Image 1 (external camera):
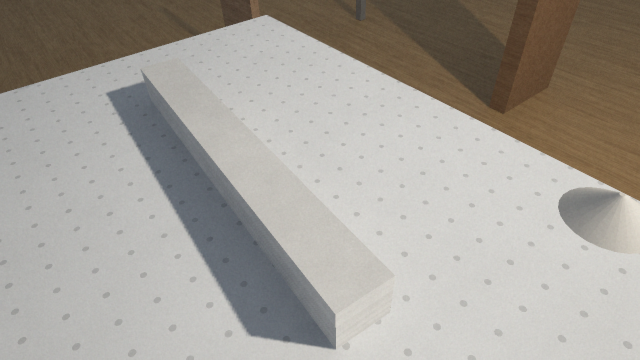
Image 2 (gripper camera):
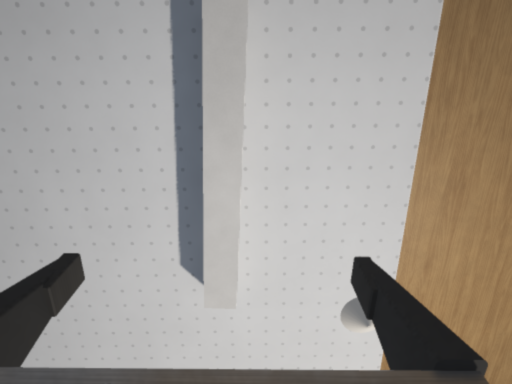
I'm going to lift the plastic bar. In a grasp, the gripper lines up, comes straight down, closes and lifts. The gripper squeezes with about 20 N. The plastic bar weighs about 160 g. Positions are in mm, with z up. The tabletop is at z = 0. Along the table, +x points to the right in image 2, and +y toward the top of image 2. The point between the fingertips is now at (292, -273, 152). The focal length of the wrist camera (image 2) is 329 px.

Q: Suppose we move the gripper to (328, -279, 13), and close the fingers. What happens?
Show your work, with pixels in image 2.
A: Open fingertips: (216, 172) and (348, 174)
Their height above the table: 13 mm
Way in: a finger hits the plastic bar at (206, 184).
Answer: A finger hits the plastic bar on the way in.

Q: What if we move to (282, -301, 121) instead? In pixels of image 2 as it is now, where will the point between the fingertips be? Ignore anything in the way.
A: (207, 279)

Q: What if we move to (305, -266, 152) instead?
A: (251, 253)
